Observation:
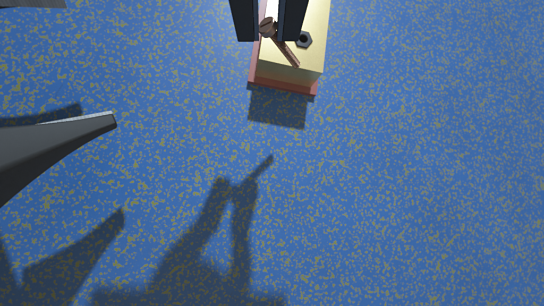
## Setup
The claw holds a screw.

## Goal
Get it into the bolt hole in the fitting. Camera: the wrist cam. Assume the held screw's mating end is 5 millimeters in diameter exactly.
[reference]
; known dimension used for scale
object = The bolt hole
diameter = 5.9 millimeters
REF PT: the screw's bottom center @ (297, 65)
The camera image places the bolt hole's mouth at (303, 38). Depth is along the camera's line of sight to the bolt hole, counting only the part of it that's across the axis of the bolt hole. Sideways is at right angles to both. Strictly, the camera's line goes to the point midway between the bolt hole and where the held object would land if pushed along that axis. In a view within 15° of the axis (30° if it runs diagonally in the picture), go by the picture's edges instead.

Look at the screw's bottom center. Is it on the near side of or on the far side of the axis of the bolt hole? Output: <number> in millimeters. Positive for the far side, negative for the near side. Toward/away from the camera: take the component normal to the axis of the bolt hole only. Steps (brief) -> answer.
Bottom at (297, 65), bolt hole at (303, 38)
Gap along the axis ≈ 13.1 mm
Pushed straight in, it lands at (291, 75)
Its miss has a component of 38.0 px to the near side
Scale that way ≈ 1.31 px/mm
Offset = 38.0 / 1.31 = 29.0 mm
Answer: -29.0
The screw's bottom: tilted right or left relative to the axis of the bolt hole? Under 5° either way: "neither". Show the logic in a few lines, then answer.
Bottom at (297, 65)
30 mm back along its center line: (271, 31)
If it were straight, that would be at (314, 32)
The difference has a component of 40.2 px left
At about 2.06 px/mm, that's 40.2 / 2.06 = 19.5 mm
Its rear end leans asin(19.5 / 30) = 41° that way, so its bottom points right
Answer: right
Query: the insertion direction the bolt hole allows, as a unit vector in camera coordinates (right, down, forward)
[-0.17, 0.12, 0.98]
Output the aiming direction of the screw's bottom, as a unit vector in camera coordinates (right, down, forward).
[0.53, 0.23, 0.82]
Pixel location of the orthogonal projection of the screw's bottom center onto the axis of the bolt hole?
(309, 25)
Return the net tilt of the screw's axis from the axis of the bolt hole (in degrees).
42°
